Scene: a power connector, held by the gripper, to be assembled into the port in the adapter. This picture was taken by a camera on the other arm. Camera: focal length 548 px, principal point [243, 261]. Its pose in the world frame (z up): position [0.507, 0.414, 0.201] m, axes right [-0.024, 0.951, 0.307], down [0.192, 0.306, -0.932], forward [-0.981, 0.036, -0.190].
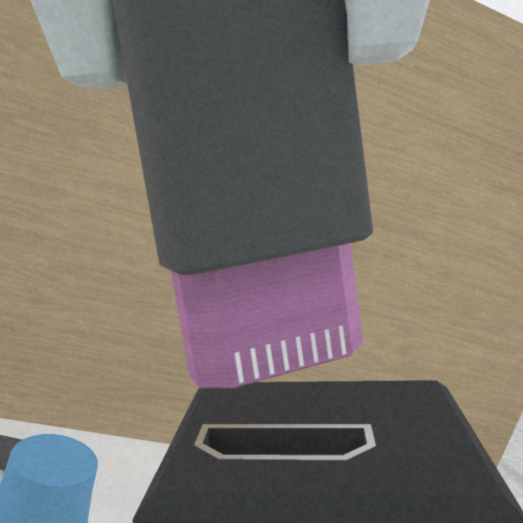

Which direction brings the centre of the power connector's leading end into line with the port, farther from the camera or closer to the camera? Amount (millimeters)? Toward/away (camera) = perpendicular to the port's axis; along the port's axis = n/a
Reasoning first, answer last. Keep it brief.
Tip at [282, 364], port at [283, 441]
Gap along the axis ≈ 12.8 mm
Pushed straight in, it lands at [287, 461]
Its miss has a component of 20.8 px closer to the camera
Scale that way ≈ 3.91 px/mm
Offset = 20.8 / 3.91 = 5.3 mm
Answer: Farther, 5.3 mm
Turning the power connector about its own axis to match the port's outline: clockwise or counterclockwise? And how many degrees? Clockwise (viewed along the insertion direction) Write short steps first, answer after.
Across its tip, its midline runs from [196, 387] to [360, 343]
Matched to the port, that would run from [196, 373] to [373, 354]
So it's rolled about 26° counterclockwise
Answer: Clockwise, 26°
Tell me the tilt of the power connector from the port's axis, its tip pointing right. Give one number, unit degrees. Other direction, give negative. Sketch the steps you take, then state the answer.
Tip at [282, 364]
30 mm back along its center line: [245, 113]
If it were straight, that would be at [270, 109]
The difference has a component of 25.4 px left
At about 8.84 px/mm, that's 25.4 / 8.84 = 2.9 mm
Its tail end leans asin(2.9 / 30) = 6° that way, so its tip points right
Answer: 6
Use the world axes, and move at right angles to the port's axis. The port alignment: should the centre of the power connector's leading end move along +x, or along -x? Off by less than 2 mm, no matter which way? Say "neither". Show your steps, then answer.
Move right ≈ -0.4 mm, along [0.02, 0.93, 0.36]
Move farther from the camera ≈ 5.3 mm, along [-1.00, 0.03, -0.01]
x: -0.4 × 0.02 + 5.3 × -1.0 = -5.3 mm
Answer: -x
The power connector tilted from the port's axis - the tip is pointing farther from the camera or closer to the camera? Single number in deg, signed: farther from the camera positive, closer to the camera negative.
-1
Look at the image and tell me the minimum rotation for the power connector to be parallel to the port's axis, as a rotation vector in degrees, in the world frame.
[-5, 1, 0]
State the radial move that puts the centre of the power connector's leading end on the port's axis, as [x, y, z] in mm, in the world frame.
[-5.3, -0.2, -0.2]
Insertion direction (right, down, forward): [0.06, 0.98, 0.17]
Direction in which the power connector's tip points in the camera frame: [0.15, 0.98, 0.14]
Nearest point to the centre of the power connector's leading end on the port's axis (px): [278, 349]
